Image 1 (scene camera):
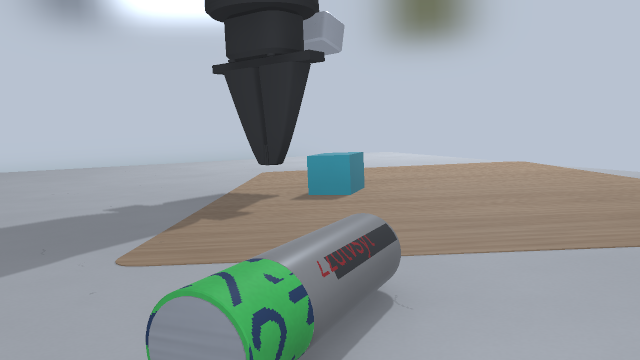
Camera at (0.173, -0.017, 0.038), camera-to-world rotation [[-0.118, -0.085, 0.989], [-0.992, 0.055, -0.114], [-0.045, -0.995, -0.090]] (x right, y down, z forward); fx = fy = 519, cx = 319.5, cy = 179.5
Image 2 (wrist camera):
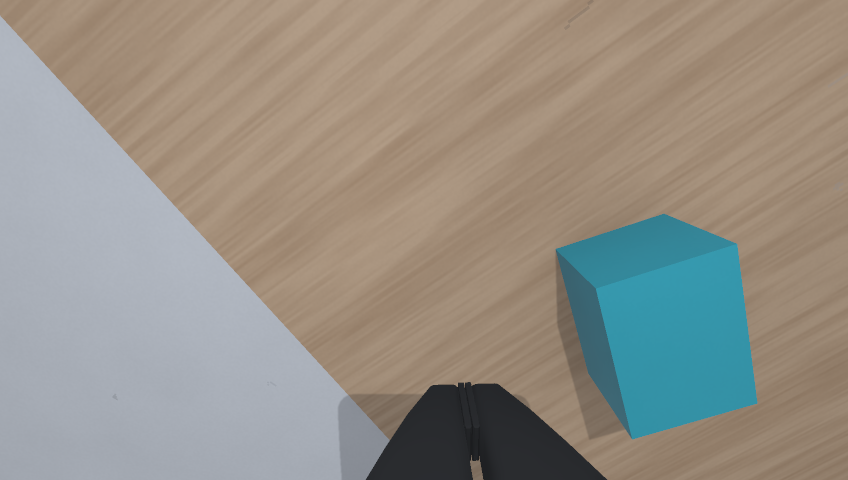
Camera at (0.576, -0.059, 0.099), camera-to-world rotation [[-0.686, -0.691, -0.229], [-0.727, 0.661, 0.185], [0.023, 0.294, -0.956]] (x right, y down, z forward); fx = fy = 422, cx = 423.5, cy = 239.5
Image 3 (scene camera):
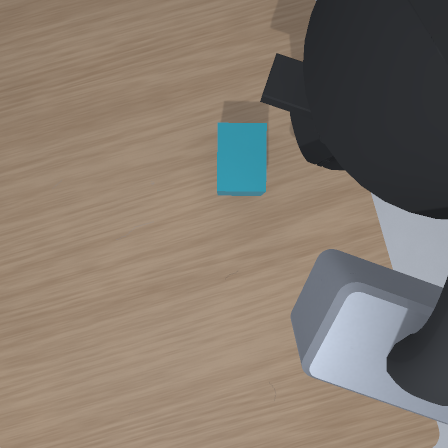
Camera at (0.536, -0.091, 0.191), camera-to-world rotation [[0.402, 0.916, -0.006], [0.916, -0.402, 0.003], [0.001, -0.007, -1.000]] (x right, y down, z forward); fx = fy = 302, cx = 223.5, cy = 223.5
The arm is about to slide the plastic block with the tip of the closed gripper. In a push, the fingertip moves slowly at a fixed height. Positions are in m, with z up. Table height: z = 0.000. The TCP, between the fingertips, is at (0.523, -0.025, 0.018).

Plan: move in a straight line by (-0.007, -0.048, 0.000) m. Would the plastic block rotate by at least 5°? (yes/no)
yes
